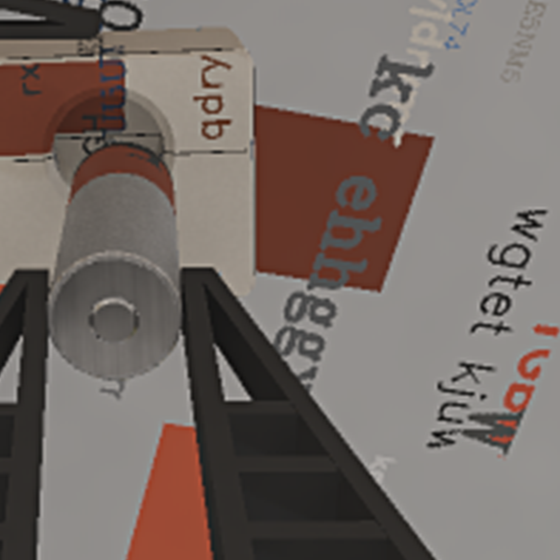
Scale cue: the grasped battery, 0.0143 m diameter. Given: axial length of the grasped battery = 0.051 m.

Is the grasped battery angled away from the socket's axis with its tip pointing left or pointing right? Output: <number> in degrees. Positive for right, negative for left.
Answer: 2
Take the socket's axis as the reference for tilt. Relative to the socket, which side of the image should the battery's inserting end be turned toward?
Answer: Left
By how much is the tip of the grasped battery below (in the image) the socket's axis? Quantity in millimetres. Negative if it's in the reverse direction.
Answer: 3.7
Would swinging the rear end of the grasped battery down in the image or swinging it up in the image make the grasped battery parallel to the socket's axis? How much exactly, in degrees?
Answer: 0°
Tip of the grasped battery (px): (122, 190)
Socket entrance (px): (108, 152)
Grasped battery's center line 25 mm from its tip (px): (119, 245)
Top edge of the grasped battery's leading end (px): (123, 140)
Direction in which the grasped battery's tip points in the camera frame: [0.04, -0.29, 0.96]
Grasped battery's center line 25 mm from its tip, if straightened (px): (127, 245)
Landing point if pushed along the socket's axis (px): (121, 177)
